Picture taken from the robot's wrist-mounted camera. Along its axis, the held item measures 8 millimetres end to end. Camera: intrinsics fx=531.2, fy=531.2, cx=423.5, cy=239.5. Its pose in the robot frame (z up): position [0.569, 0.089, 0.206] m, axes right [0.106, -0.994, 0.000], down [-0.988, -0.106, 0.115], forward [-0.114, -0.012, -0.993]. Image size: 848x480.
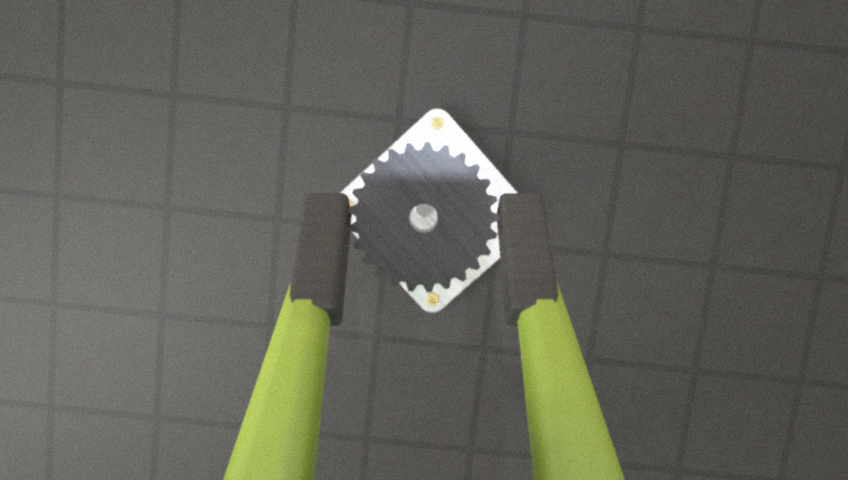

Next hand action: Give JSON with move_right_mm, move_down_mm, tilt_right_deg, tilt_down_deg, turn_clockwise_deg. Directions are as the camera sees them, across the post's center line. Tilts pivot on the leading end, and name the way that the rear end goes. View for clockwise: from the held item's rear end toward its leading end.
{"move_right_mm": 0.0, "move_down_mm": 0.0, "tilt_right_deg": 0, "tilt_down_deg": 0, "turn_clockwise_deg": 0}
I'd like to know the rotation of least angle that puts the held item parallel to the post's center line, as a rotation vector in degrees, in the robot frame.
[0, 0, 0]
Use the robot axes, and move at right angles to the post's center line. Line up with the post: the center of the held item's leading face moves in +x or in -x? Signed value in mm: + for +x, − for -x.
0.0
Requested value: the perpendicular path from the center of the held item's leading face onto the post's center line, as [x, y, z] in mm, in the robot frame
[0.0, 0.0, 0.0]
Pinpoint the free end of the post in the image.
(423, 209)
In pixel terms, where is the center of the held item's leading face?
(423, 215)
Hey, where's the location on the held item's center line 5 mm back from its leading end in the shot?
(423, 217)
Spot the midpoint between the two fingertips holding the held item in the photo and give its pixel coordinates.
(423, 204)
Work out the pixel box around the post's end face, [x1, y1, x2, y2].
[416, 201, 431, 216]
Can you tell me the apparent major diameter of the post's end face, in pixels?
16 px
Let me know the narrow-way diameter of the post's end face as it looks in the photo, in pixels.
15 px
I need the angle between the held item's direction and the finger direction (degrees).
50°
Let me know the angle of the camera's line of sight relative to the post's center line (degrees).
3°
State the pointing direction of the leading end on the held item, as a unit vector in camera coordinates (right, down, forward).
[0.00, -0.12, 0.99]
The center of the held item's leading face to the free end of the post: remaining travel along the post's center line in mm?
Hard to tell from nearly end-on: probably 15 to 31 mm. A look from the side would settle it.
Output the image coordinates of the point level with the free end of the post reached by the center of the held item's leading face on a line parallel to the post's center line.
(423, 209)
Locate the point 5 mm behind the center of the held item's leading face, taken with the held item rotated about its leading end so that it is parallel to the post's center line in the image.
(423, 217)
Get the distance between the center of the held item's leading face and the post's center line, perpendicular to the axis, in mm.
0.0 mm
